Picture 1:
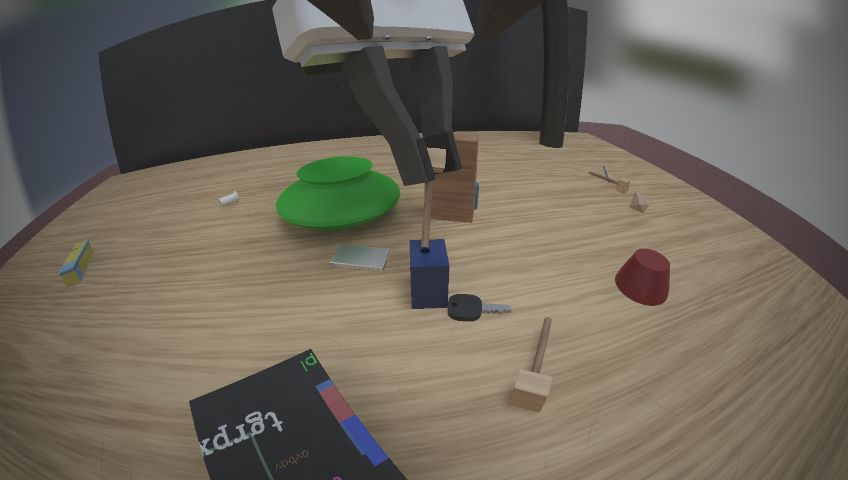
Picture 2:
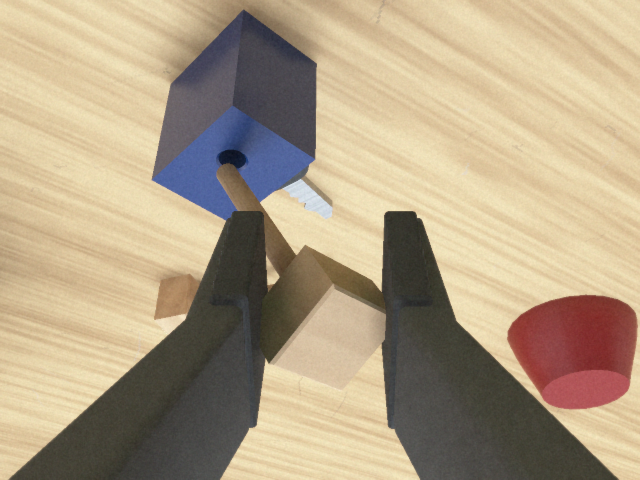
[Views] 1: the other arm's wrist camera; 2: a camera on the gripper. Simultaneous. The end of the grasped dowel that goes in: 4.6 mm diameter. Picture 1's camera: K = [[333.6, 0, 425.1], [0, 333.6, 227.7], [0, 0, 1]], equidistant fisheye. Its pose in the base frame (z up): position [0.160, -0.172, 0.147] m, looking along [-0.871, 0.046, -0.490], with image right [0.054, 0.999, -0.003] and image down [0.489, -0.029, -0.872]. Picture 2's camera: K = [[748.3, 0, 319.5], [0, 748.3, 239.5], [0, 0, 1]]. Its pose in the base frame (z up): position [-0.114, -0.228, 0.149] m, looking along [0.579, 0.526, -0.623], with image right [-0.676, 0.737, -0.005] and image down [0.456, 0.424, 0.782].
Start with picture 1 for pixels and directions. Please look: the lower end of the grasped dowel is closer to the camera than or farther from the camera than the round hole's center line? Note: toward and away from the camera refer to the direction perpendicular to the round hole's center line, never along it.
Closer
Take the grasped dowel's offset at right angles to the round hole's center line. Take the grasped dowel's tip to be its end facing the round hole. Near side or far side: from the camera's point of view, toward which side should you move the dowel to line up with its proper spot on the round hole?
Far side
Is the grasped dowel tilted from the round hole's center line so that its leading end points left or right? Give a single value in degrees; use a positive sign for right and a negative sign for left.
-4.5
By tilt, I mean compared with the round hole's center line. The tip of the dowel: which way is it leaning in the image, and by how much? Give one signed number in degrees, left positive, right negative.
4.5°
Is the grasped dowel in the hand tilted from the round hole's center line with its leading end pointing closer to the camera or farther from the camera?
Closer
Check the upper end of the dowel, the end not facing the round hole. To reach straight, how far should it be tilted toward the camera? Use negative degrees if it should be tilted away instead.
28.5°
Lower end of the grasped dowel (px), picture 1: (424, 246)
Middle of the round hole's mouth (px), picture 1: (425, 250)
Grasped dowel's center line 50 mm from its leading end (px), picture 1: (430, 166)
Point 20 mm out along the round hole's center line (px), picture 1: (425, 221)
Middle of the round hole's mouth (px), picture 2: (232, 161)
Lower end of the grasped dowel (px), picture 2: (226, 173)
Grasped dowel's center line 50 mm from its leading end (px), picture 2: (314, 306)
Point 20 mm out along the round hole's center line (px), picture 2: (224, 231)
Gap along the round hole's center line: 3.2 mm
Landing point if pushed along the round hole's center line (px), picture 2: (227, 162)
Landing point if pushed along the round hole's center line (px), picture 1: (424, 251)
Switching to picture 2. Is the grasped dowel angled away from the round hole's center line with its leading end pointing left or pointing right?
Left
